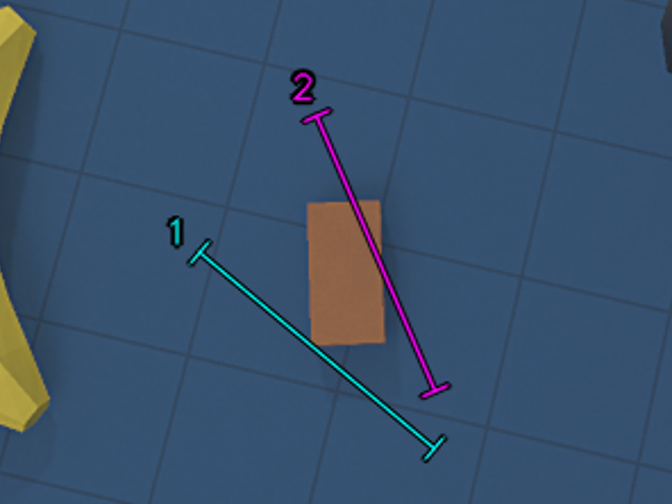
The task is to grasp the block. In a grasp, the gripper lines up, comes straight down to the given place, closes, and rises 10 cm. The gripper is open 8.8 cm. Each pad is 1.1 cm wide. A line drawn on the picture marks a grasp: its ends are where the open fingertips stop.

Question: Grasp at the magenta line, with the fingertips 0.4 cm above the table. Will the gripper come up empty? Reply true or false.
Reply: true
